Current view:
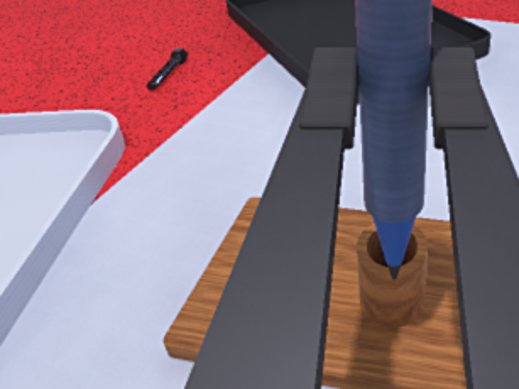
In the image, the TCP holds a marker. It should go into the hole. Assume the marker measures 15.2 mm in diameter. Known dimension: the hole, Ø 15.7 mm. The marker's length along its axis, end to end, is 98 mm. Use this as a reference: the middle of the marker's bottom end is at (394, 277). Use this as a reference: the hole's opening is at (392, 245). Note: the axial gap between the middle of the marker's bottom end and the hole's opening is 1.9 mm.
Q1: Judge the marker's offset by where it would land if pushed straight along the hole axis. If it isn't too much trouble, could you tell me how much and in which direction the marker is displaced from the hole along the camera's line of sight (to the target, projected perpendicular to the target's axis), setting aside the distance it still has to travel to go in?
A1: 12.7 mm toward the camera
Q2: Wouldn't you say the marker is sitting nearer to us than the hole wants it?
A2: Yes
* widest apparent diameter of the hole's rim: 51 px
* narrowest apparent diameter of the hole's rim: 41 px
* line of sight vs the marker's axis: 38°
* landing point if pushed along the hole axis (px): (394, 281)
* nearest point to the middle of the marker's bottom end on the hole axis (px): (392, 241)
